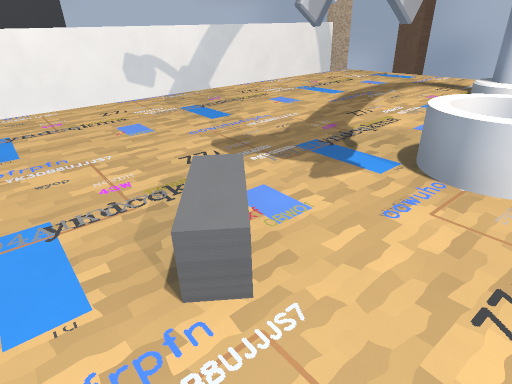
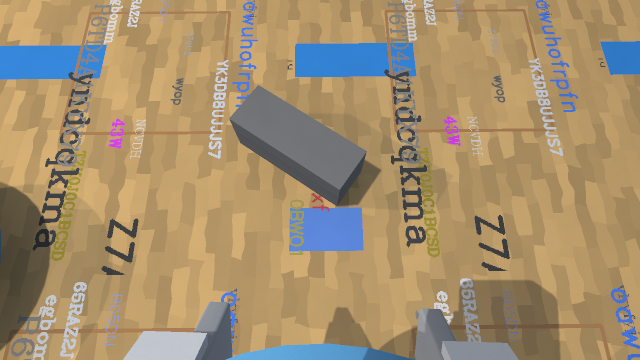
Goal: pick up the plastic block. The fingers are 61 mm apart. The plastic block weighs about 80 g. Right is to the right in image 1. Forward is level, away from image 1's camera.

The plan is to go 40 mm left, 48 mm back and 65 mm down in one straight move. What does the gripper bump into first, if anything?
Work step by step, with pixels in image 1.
Path of the gripper's tip: (346, 14) to (285, 144)
Height above the table: 109 mm to 44 mm
Nothing is in the way.
Answer: Nothing
